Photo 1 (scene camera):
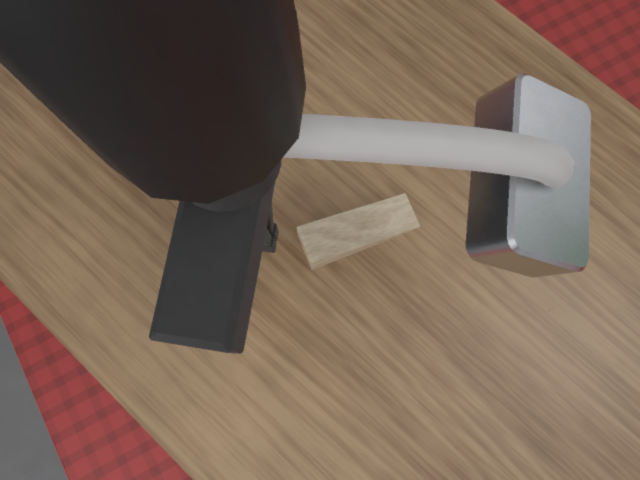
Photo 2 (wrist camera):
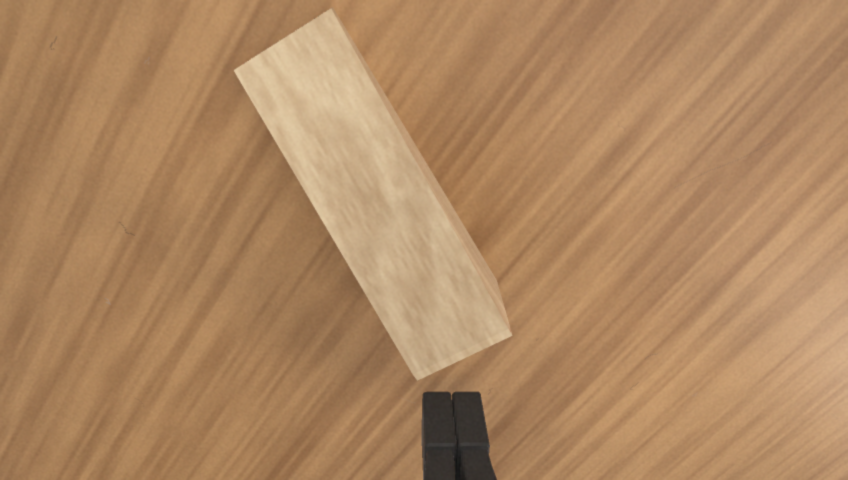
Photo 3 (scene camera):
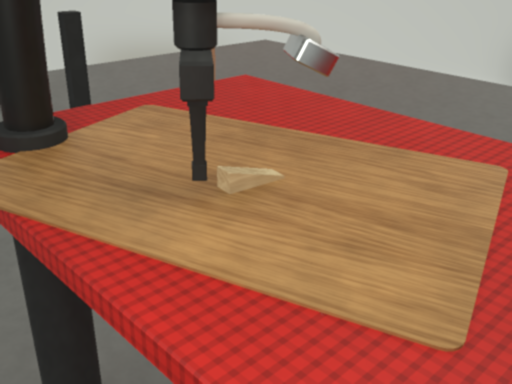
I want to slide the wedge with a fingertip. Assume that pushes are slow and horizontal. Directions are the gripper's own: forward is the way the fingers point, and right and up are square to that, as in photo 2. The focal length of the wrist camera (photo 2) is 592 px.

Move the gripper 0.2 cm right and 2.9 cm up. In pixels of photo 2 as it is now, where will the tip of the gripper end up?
[463, 317]

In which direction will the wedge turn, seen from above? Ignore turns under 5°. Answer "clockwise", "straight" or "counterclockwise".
counterclockwise
